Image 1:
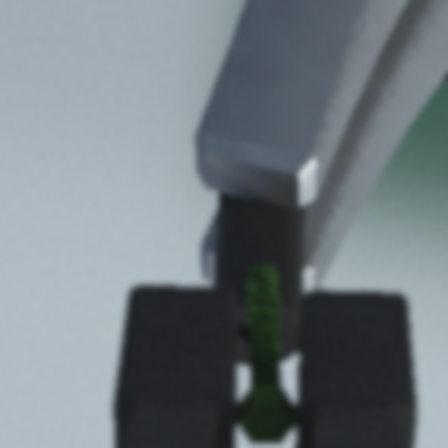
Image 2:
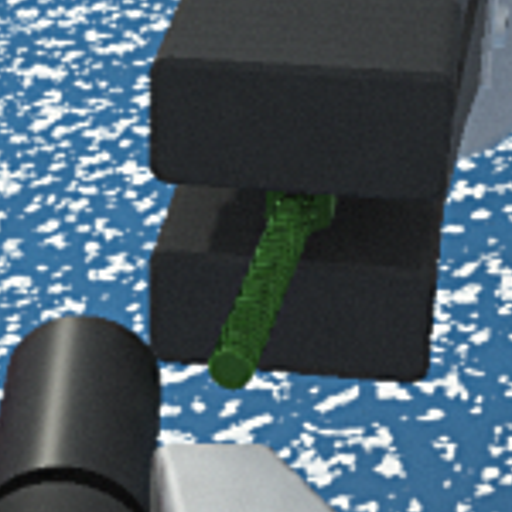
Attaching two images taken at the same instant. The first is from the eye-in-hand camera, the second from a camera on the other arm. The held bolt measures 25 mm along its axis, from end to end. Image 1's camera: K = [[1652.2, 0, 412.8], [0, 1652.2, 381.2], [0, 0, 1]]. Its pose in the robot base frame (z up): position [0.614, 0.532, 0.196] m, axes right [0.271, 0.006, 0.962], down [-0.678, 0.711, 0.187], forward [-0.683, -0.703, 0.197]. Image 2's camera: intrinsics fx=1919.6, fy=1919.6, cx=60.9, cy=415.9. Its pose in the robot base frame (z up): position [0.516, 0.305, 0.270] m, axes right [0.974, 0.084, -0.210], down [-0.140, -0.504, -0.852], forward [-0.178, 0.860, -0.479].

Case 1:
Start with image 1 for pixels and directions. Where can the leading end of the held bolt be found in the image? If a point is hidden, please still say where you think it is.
(262, 276)
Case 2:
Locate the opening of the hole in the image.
(257, 337)
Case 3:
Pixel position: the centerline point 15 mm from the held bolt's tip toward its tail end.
(264, 358)
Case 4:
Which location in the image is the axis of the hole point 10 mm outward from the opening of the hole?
(254, 408)
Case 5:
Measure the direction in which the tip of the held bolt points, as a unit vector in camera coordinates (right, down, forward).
[-0.09, -0.56, 0.83]
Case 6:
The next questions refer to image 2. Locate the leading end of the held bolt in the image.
(230, 371)
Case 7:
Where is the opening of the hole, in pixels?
(84, 380)
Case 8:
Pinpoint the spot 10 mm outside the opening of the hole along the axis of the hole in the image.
(94, 302)
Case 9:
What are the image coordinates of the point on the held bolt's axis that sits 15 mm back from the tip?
(277, 256)
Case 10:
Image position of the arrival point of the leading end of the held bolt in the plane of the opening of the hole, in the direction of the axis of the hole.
(230, 377)
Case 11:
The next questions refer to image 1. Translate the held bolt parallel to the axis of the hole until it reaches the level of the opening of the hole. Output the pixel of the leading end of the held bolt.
(262, 271)
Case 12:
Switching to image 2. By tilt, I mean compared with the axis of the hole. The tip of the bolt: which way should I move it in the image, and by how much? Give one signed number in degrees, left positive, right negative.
-12°
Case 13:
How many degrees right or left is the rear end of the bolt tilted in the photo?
12° right.
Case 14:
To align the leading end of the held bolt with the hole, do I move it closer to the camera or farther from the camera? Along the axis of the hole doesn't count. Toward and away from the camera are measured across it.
farther
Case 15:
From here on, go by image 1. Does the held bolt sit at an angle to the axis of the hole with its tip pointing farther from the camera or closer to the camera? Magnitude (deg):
12° farther
